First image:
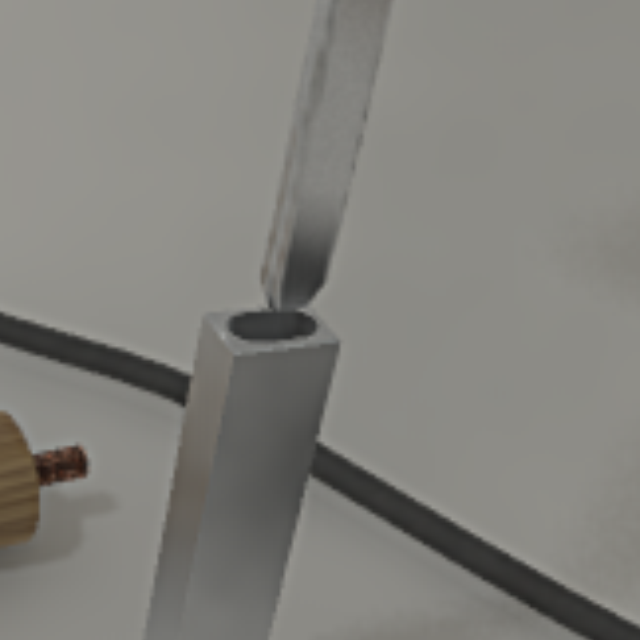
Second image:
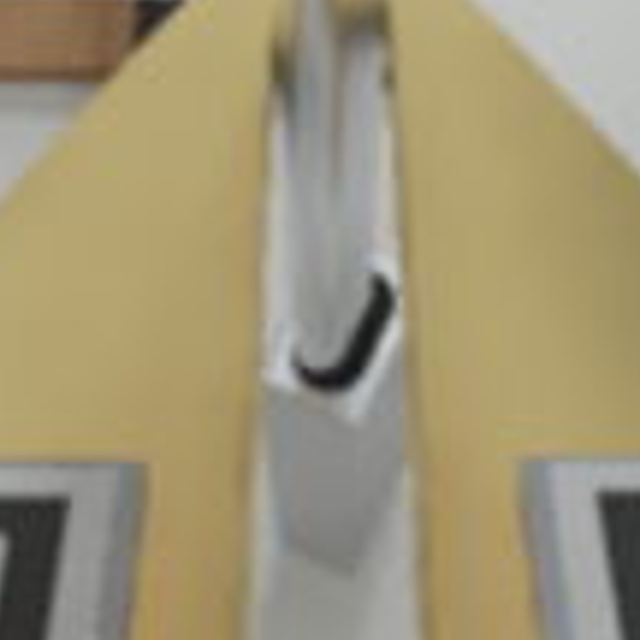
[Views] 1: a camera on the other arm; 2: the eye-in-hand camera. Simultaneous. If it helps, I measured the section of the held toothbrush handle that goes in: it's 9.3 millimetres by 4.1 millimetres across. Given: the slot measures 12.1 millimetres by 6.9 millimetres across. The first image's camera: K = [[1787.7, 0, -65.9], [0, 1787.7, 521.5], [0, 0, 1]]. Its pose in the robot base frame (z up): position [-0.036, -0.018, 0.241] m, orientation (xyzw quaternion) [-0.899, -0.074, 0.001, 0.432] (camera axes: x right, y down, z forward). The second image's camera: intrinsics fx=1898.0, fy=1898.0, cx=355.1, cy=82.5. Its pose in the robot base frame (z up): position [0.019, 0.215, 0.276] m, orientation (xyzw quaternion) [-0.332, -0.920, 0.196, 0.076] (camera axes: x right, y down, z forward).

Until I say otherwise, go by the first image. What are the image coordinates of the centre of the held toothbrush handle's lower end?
(288, 304)

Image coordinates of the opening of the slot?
(272, 325)

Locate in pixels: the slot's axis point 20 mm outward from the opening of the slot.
(302, 184)

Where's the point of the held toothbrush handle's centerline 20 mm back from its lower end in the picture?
(320, 160)

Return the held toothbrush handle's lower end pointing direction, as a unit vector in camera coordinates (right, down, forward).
[-0.06, 0.78, 0.63]

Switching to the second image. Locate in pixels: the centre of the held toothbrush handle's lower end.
(332, 330)

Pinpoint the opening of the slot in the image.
(344, 328)

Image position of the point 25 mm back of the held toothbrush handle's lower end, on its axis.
(332, 227)

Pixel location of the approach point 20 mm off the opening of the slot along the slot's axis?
(345, 250)

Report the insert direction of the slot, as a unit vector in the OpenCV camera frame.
[-0.01, 0.41, 0.91]

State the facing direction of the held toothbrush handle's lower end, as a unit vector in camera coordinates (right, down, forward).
[-0.01, 0.41, 0.91]

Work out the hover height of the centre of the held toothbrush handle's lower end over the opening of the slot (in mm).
3

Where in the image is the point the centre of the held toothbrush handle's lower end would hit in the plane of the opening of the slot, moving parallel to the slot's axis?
(332, 341)

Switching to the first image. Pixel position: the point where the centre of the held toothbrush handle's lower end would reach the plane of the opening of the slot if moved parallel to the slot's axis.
(284, 325)

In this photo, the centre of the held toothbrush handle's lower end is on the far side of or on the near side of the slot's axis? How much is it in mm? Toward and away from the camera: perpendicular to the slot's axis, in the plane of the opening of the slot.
0 mm
